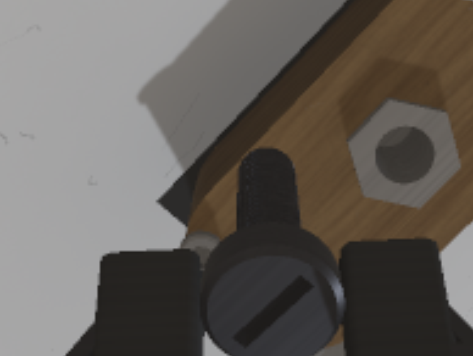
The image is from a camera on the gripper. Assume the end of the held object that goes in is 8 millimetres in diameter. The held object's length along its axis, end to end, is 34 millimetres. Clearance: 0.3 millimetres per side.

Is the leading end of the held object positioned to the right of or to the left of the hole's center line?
Left
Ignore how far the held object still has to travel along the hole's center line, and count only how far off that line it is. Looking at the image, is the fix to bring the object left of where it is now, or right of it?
The fix is to bring it right.
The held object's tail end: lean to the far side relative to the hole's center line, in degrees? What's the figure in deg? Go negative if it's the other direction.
8.0
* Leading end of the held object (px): (266, 172)
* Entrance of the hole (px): (404, 155)
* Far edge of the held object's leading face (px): (274, 196)
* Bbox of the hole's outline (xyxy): [375, 126, 434, 183]
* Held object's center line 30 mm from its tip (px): (271, 291)
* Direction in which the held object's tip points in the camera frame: [-0.04, -0.42, 0.91]
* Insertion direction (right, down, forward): [-0.03, -0.28, 0.96]
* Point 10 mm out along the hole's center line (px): (416, 176)
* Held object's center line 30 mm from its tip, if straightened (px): (269, 255)
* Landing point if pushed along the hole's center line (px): (265, 158)
